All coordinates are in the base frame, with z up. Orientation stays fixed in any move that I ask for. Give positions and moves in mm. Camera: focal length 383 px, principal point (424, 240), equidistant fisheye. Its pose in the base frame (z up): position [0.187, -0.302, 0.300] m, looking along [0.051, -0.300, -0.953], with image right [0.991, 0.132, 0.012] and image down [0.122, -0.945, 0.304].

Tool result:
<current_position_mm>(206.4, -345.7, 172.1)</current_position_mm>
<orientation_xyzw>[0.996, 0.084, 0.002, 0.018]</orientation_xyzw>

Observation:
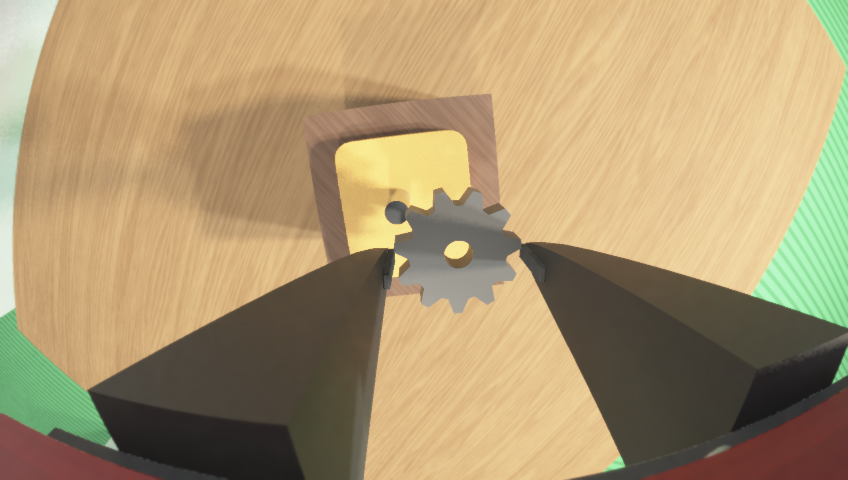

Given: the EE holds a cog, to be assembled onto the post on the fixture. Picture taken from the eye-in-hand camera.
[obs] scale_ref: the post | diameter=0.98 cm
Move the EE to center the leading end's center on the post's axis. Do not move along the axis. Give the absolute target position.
(183.1, -339.2, 172.1)
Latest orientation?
[0.996, 0.084, 0.002, 0.018]
